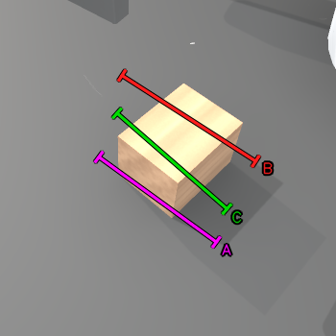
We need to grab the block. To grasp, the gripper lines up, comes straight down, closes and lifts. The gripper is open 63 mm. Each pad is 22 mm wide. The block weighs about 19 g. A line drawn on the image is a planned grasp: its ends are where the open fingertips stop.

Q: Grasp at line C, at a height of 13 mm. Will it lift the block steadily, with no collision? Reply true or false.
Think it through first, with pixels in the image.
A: Open fingertips: (117, 113) and (226, 208)
Way in: clear.
The fingers overlap it by 13 mm from their tips.
Width at the pads: 31 mm
Once gripped, the pads press on it head-on.
Weight: about 19 g
Center of mass: (177, 149), 6 mm horizontally from the middle of where it's gripped
The pads can hold that.
Answer: true
